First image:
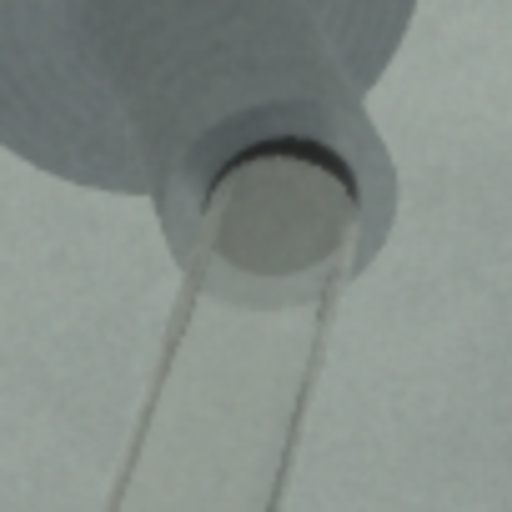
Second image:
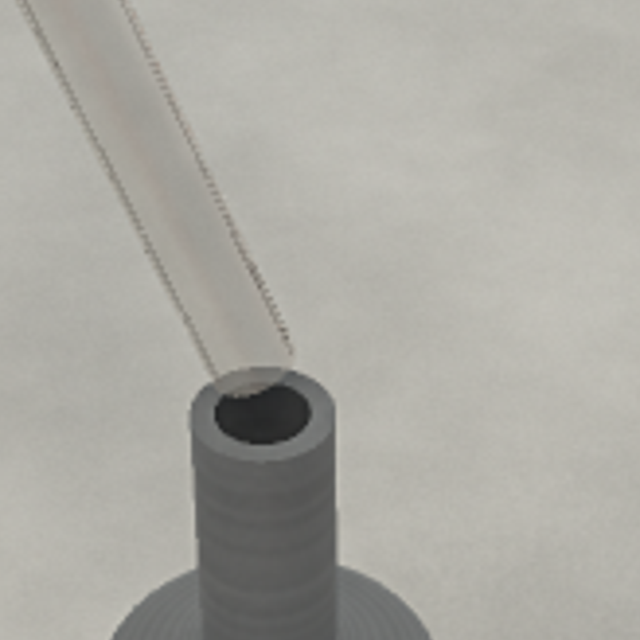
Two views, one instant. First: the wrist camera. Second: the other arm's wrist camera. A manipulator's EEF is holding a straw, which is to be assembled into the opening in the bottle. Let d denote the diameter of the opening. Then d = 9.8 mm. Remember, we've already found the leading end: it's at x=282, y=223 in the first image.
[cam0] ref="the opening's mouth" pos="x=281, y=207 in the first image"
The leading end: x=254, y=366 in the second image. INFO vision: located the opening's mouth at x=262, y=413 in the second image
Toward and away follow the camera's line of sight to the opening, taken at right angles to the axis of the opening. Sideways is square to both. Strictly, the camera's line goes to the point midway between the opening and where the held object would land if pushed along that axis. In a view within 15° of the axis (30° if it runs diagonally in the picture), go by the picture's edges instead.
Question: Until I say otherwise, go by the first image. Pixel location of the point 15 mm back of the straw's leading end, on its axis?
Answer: x=242, y=354
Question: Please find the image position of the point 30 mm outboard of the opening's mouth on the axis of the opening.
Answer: x=399, y=473
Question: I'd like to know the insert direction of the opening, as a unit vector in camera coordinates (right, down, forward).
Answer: [-0.11, -0.49, 0.87]
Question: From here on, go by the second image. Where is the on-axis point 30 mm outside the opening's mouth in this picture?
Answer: x=255, y=166
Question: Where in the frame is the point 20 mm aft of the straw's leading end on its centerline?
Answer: x=176, y=209
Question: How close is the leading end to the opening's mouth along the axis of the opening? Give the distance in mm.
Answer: 4.8 mm
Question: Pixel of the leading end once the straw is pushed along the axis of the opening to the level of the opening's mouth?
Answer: x=255, y=403
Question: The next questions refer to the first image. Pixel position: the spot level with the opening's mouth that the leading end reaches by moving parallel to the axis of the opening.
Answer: x=266, y=187
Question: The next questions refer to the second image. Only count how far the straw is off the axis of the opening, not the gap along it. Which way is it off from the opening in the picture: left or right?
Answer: Left
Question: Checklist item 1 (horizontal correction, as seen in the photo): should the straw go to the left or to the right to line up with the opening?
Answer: Right
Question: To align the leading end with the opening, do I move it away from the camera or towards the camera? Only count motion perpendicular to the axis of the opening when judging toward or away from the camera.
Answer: towards
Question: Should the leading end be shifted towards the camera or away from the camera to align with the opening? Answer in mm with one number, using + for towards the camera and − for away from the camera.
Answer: 1.6
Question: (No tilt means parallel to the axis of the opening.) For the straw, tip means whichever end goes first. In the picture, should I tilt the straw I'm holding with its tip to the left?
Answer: Yes
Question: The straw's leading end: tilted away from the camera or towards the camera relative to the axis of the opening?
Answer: towards
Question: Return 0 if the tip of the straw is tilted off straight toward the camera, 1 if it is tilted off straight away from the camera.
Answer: 0
